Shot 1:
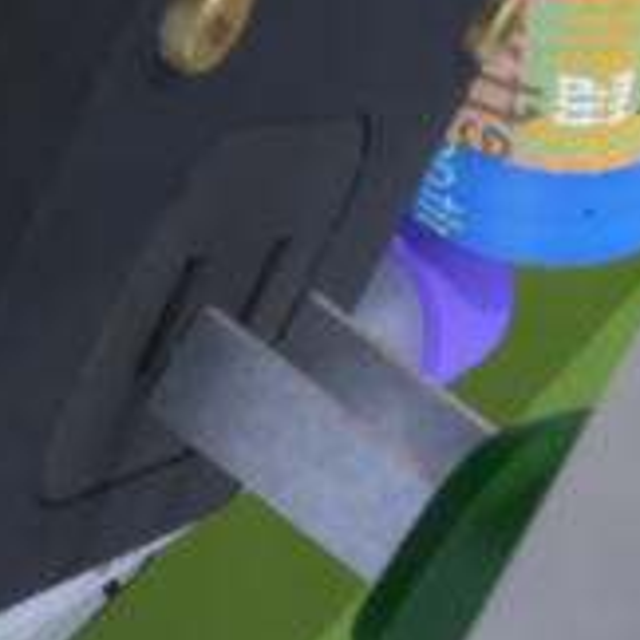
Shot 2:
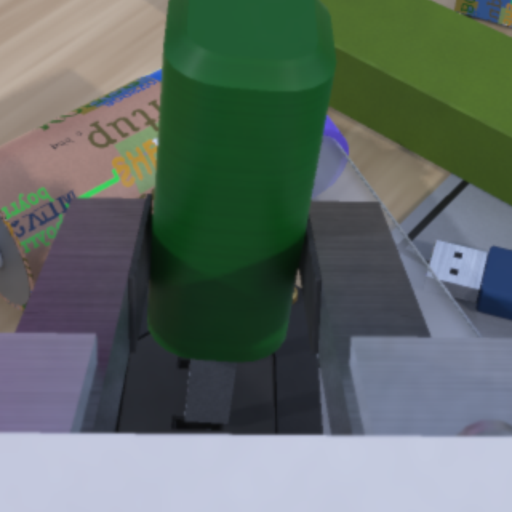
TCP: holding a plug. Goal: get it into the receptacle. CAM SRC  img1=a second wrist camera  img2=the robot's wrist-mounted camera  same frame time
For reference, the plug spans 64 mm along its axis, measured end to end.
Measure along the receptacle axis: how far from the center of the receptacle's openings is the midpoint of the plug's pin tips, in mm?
1.9 mm
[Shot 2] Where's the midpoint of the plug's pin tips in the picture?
(207, 386)
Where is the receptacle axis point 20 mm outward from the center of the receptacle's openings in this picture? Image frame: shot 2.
(199, 289)
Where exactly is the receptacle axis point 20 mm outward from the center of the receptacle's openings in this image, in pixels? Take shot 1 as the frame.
(523, 495)
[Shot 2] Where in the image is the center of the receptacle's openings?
(199, 391)
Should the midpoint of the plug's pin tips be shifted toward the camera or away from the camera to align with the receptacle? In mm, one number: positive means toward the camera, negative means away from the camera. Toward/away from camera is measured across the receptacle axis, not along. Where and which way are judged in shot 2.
-0.7
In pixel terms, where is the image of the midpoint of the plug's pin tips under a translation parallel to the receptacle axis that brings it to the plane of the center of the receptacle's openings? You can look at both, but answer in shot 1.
(200, 325)
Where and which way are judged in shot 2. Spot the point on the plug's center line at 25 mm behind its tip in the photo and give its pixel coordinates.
(222, 265)
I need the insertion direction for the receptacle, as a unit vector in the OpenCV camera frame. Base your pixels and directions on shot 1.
[-0.85, -0.52, 0.05]
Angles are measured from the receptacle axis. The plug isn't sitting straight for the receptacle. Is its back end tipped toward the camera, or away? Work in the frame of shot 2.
Toward
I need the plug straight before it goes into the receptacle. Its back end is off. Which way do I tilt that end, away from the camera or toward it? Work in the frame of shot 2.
Away from the camera.
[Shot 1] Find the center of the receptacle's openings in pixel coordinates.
(214, 304)
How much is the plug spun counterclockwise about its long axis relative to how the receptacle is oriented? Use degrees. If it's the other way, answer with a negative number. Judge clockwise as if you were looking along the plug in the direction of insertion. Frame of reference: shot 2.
1
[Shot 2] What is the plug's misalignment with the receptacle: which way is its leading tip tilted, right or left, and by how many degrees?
Left, 4 degrees
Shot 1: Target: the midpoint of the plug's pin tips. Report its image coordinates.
(229, 343)
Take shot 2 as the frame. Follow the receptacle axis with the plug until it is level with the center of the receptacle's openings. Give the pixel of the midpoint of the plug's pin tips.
(207, 395)
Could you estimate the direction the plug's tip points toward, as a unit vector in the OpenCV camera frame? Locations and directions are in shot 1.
[-0.79, -0.60, 0.12]
